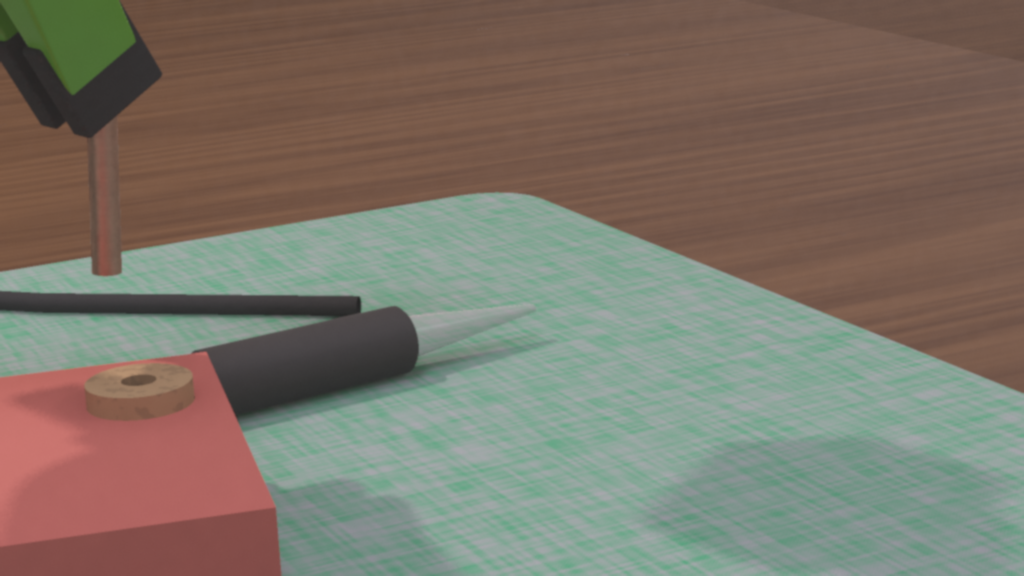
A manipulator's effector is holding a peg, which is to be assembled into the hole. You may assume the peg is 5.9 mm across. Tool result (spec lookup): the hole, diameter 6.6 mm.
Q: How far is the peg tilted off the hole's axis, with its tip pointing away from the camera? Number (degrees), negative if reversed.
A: -0.6

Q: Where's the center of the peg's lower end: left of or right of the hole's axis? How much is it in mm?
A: left, 3.9 mm

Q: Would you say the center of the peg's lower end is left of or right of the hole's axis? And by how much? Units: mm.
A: left, 3.9 mm

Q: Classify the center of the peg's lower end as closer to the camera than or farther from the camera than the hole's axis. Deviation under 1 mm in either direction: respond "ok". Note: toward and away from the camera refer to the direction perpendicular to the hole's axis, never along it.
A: farther

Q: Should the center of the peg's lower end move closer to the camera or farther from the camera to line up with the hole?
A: closer
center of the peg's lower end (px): (106, 272)
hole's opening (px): (138, 380)
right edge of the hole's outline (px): (156, 378)
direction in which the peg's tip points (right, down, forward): [-0.02, 0.97, 0.26]
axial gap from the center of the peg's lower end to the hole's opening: 11.6 mm
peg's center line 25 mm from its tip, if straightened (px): (94, 149)
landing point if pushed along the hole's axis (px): (112, 328)
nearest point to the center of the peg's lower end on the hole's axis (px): (132, 320)
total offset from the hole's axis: 35.4 mm
